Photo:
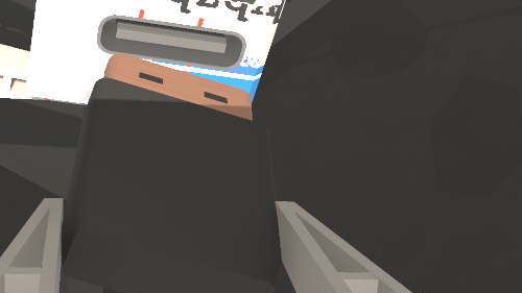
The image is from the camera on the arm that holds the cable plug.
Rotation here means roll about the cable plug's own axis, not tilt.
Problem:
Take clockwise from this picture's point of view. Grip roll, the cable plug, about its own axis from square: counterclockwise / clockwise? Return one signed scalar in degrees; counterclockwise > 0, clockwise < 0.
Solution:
-15.3

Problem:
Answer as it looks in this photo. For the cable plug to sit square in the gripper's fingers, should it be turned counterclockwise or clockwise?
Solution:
Counterclockwise
